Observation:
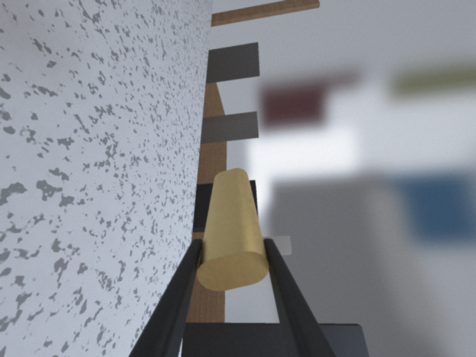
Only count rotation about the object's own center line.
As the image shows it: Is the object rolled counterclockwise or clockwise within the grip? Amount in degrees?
16.0 deg counterclockwise
